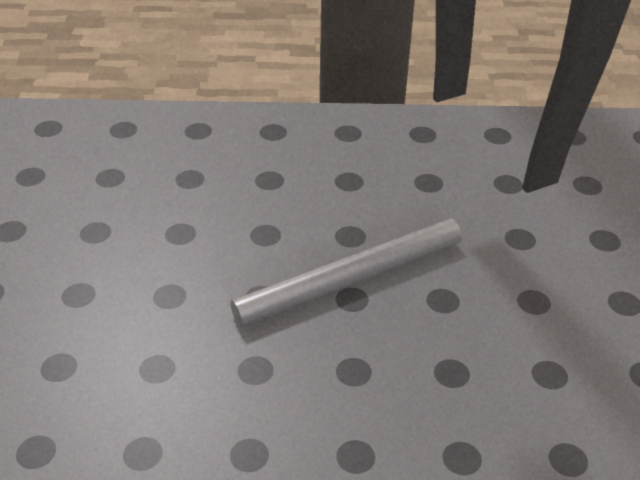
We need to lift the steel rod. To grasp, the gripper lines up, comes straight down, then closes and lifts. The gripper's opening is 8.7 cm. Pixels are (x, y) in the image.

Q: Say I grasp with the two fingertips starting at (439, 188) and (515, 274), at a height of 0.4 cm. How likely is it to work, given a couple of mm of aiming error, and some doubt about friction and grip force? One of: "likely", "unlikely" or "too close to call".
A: unlikely
